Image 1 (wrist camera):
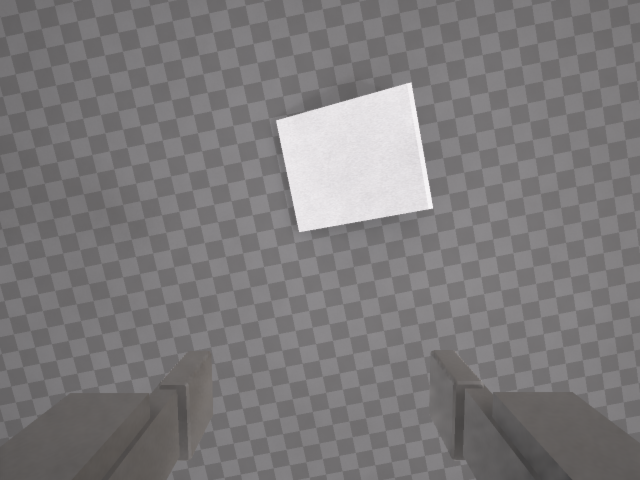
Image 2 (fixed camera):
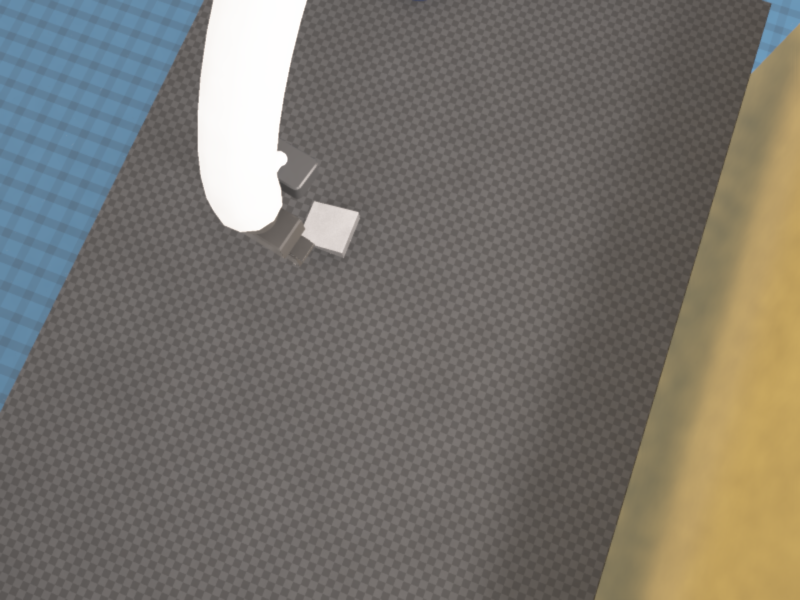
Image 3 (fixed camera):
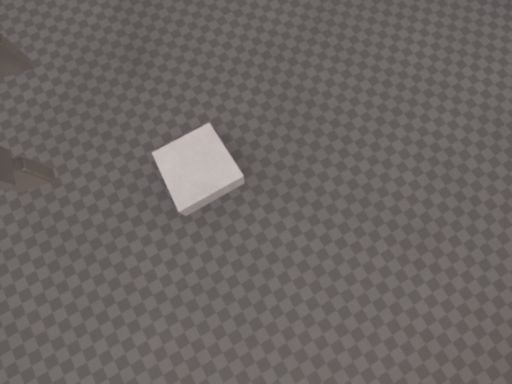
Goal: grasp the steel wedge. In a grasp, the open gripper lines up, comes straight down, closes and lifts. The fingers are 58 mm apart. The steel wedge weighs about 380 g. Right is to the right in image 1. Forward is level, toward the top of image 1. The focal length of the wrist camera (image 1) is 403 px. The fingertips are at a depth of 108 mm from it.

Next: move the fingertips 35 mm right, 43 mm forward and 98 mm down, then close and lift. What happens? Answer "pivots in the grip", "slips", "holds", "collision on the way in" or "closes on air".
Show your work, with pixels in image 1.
Open fingertips: (333, 212) and (449, 212)
Their height above the table: 7 mm
Way in: a finger hits the steel wedge at (332, 195).
Answer: collision on the way in

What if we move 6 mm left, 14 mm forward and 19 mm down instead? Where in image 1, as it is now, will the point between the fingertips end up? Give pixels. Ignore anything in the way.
(302, 313)

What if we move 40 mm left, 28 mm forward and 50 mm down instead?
(216, 255)

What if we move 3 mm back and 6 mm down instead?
(320, 382)
